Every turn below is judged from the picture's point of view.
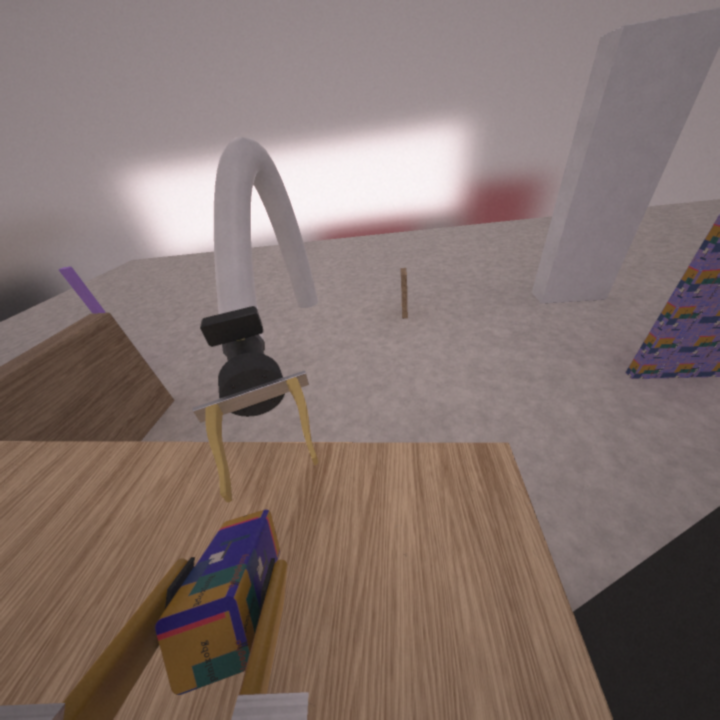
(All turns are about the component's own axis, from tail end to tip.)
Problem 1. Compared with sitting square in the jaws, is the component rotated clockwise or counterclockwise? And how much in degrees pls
Counterclockwise, 19 degrees
